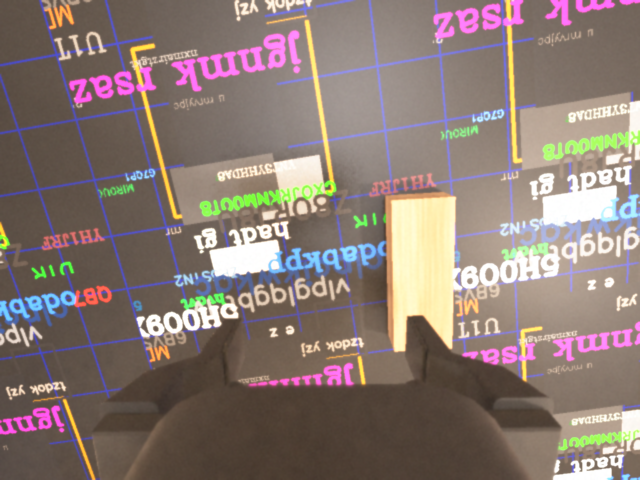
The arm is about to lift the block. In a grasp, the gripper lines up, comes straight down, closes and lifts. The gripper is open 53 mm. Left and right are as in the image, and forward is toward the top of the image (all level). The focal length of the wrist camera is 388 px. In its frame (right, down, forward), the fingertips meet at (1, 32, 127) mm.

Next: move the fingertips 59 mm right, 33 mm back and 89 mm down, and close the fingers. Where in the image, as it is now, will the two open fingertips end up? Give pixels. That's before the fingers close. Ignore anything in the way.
(379, 315) and (472, 314)

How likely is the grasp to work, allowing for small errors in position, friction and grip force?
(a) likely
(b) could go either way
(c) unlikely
a
